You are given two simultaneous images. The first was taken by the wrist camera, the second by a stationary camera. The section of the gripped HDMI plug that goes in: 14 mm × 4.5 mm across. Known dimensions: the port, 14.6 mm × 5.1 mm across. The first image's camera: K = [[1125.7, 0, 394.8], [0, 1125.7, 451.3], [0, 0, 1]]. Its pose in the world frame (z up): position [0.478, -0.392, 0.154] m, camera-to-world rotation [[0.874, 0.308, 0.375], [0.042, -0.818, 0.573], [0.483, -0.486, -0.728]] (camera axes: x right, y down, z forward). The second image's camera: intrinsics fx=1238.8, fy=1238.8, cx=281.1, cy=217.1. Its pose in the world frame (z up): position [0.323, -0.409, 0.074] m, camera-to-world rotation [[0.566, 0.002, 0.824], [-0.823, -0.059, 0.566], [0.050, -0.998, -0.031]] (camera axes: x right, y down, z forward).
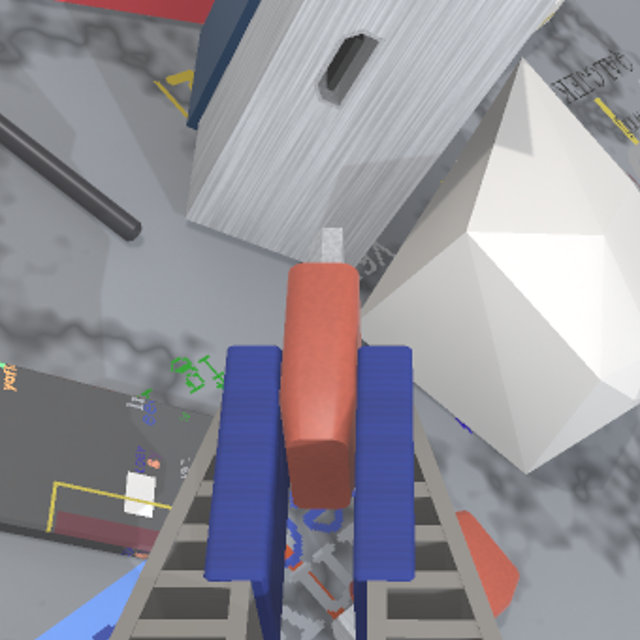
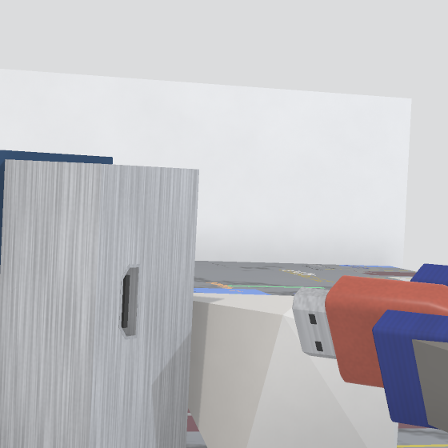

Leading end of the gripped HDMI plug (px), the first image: (328, 262)
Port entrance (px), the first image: (344, 68)
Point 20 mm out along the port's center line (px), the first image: (341, 152)
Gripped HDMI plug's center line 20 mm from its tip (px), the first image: (323, 374)
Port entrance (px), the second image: (129, 301)
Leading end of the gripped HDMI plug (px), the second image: (302, 324)
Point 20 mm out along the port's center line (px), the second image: (206, 311)
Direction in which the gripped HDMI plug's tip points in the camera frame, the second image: [-0.85, -0.06, 0.52]
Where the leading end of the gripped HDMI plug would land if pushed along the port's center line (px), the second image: (125, 302)
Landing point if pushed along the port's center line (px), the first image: (336, 65)
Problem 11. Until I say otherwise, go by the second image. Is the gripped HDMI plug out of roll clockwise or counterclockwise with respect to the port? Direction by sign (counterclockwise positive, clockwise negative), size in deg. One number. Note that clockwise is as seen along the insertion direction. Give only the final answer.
29
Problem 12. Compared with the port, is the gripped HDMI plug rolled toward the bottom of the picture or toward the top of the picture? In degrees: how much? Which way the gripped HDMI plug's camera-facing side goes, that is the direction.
Down, 29°
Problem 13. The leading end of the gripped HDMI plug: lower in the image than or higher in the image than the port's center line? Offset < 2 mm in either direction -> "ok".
ok
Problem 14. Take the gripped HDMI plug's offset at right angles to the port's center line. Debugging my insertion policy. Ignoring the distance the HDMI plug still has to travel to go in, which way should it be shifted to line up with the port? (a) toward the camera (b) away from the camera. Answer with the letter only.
b
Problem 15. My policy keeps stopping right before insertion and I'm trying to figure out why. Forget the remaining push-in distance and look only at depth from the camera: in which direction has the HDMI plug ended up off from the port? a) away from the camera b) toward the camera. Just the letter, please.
b
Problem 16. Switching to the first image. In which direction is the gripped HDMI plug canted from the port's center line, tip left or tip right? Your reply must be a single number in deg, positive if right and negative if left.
0
